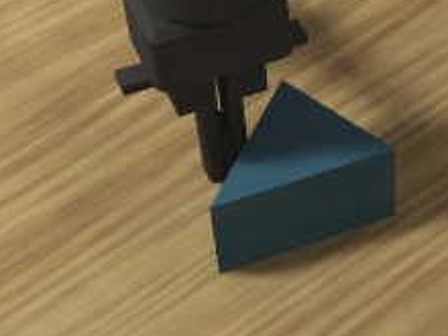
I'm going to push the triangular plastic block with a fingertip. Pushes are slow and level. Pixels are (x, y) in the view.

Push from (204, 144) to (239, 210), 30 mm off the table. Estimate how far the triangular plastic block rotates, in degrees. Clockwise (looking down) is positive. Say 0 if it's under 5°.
-23
